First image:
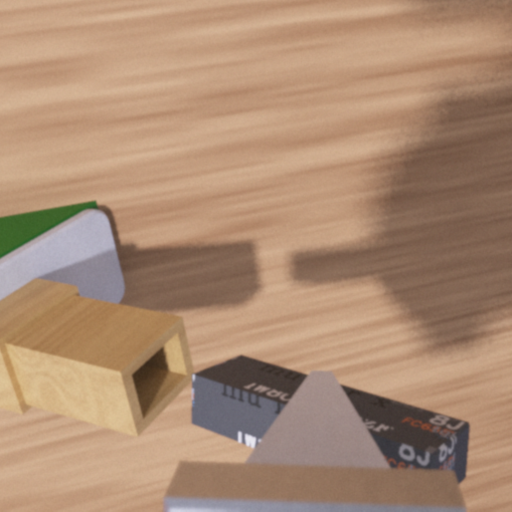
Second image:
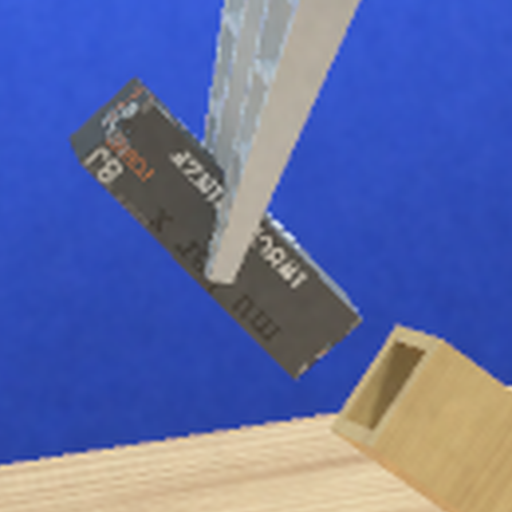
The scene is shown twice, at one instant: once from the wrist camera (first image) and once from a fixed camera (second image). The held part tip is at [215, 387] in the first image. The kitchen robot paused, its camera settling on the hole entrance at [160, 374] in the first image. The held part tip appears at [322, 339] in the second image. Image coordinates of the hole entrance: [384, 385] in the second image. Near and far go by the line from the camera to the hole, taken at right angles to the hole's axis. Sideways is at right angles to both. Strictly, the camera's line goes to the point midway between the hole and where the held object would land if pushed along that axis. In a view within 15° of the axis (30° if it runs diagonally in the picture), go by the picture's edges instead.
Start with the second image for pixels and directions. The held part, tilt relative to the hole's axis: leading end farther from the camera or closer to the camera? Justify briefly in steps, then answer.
If it were straight, the held part would be seen about 65° from end-on
It's seen about 63° from end-on
Its back end leans 65 - 63 = 2° closer to the camera, so its leading end points farther from the camera
Final answer: farther
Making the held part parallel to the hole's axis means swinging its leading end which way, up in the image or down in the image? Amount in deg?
9° up
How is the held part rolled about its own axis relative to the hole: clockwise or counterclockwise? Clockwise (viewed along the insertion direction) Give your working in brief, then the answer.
Across its leading end, its midline runs from [291, 366] to [353, 311]
Matched to the hole, that would run from [295, 370] to [349, 307]
So it's rolled about 18° clockwise
Final answer: clockwise
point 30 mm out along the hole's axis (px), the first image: [257, 398]
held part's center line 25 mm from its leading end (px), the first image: [292, 413]
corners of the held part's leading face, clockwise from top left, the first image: [191, 374], [237, 356], [237, 399], [191, 420]
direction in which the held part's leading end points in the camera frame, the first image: [-0.84, -0.13, 0.53]
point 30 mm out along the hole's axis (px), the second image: [276, 306]
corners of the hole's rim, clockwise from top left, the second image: [395, 340], [426, 350], [373, 431], [343, 418]
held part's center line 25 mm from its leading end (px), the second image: [243, 258]
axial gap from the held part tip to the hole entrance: 17.6 mm
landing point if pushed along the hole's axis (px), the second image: [385, 385]
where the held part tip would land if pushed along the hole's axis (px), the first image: [160, 374]
